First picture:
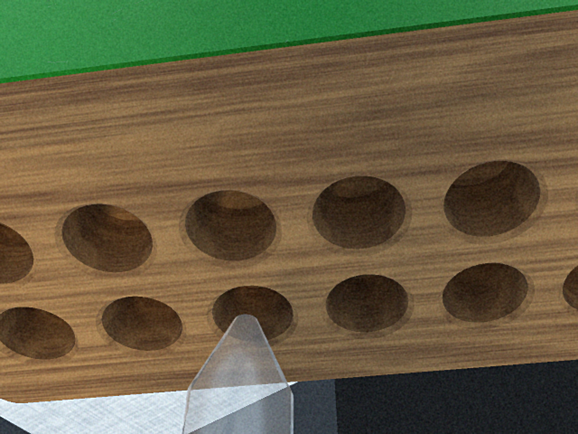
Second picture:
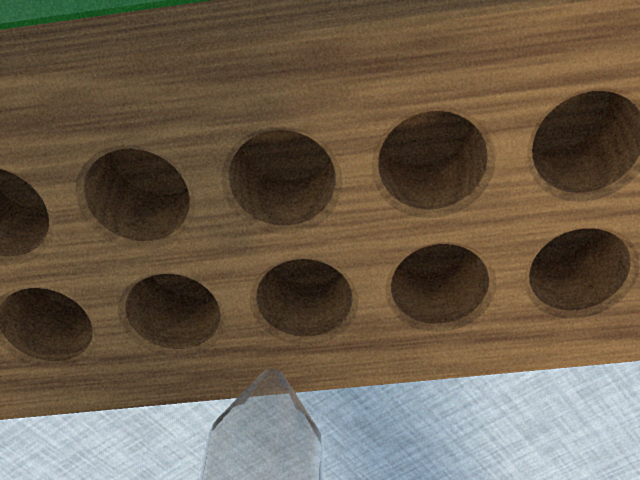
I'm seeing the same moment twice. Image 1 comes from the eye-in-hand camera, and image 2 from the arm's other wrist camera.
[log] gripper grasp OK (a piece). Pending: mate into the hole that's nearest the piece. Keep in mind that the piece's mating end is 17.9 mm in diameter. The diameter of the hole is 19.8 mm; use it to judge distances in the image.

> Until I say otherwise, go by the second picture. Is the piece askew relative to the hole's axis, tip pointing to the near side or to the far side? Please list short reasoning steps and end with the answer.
Tip at x=272, y=379
20 mm back along its center line: x=263, y=465
If it were straight, that would be at x=263, y=472
The difference has a component of 6.6 px to the near side
At about 4.54 px/mm, that's 6.6 / 4.54 = 1.5 mm
Its back end leans asin(1.5 / 20) = 4° that way, so its tip points to the far side
So: Far side

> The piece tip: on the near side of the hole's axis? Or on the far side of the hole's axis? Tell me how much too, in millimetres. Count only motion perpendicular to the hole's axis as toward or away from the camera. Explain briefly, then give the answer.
The second picture: tip at x=272, y=379, hole at x=304, y=302
The first picture: tip at x=245, y=321, hole at x=230, y=230
Let g be the gap along the axis, d the offset away from the second picture's camera, and s the offset to the right in the second picture
s ≈ -4.9 mm
In the second picture it looks 13.5 mm out along the axis: 0.6 g + 0.8 d + 0.02 s = 13.5
In the first picture it looks 16.5 mm out along the axis: 0.64 g - 0.76 d + 0.06 s = 16.5
Solving: g = 24.6 mm, d = -1.4 mm
So: 1.4 mm to the near side

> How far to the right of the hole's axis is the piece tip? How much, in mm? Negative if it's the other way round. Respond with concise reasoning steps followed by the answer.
Tip at x=272, y=379, hole at x=304, y=302
Gap along the axis ≈ 24.5 mm
Pushed straight in, it lands at x=280, y=295
Its miss has a component of 24.0 px left
Scale that way ≈ 4.92 px/mm
Offset = 24.0 / 4.92 = 4.9 mm
So: -4.9
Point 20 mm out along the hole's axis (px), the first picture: x=222, y=297
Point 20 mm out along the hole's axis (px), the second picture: x=300, y=369
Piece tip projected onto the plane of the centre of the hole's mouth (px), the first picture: x=252, y=237
